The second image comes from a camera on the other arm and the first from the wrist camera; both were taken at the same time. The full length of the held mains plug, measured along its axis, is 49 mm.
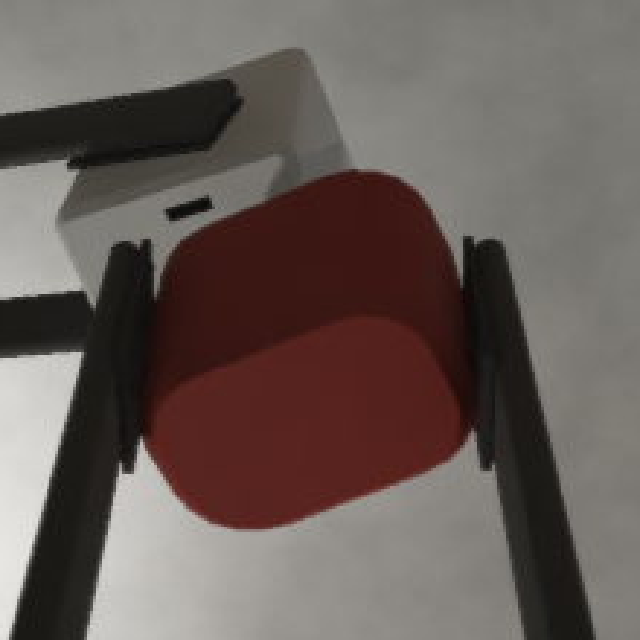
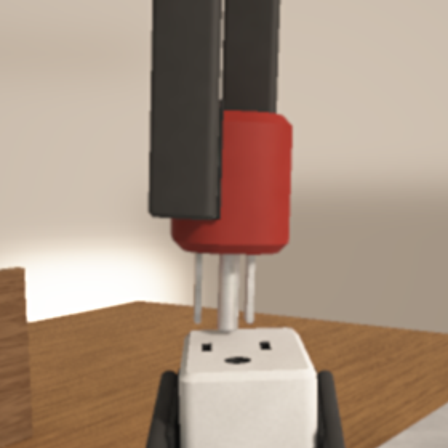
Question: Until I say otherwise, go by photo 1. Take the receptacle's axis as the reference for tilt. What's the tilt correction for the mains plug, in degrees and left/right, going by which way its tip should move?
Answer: 3° right
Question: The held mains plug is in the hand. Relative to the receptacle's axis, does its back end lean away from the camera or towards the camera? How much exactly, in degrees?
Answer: 1° away
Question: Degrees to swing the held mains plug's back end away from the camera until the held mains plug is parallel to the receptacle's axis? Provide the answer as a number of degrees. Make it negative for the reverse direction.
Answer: -1
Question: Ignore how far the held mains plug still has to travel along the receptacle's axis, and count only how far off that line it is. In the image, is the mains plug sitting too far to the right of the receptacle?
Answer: Yes
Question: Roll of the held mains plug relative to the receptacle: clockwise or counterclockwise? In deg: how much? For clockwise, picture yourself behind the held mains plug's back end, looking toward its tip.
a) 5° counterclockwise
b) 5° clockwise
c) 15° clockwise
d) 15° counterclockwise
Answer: a
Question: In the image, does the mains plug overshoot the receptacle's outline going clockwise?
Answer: No.
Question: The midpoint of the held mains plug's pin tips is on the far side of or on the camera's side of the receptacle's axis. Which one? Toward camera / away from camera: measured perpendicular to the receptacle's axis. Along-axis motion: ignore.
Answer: camera's side
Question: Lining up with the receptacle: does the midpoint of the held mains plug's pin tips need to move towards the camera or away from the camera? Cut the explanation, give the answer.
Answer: away
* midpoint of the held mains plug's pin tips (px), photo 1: [309, 201]
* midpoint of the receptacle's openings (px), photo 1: [173, 256]
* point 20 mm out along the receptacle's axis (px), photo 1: [150, 332]
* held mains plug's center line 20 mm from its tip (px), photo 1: [308, 279]
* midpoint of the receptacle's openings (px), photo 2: [236, 352]
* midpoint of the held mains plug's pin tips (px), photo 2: [224, 325]
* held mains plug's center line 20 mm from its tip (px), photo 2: [227, 241]
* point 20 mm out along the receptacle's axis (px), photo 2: [235, 258]
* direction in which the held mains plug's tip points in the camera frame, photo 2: [-0.03, 1.00, 0.08]
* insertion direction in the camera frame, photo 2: [0.02, 0.99, 0.12]
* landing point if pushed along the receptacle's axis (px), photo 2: [224, 328]
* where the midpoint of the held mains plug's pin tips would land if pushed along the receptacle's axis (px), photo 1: [310, 199]
